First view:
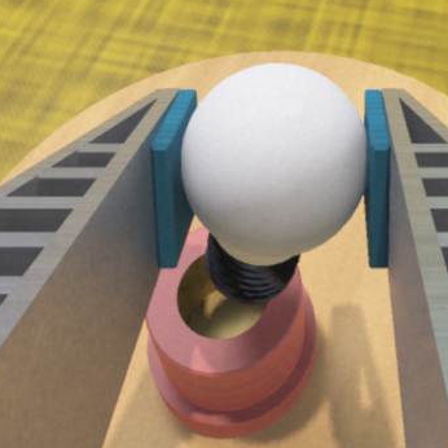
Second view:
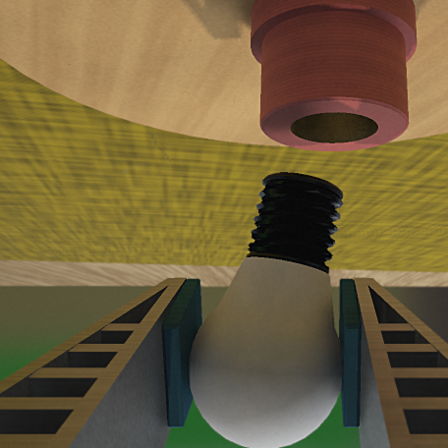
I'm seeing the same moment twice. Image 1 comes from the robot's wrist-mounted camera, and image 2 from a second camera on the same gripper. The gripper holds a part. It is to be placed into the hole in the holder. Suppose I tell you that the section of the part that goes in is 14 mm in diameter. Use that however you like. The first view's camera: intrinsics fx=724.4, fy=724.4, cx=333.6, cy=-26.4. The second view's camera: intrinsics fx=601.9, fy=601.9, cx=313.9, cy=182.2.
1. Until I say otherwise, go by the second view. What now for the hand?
Tilt the part's back end 11° right and 2° farther from the camera, pivoting on its leading end. Move the part 5.1 mm right. Then push it straight in.
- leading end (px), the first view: (250,260)
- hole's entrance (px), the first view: (223,291)
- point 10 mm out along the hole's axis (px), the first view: (217,260)
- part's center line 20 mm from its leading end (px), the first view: (267,193)
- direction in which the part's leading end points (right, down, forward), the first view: [-0.19, 0.71, 0.68]
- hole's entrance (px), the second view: (334,128)
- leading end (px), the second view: (303,186)
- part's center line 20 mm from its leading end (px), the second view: (279,306)
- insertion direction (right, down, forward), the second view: [0.00, -0.96, 0.27]
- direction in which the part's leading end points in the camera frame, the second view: [0.19, -0.94, 0.30]
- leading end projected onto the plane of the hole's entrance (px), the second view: (304,128)
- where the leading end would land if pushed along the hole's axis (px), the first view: (255,290)
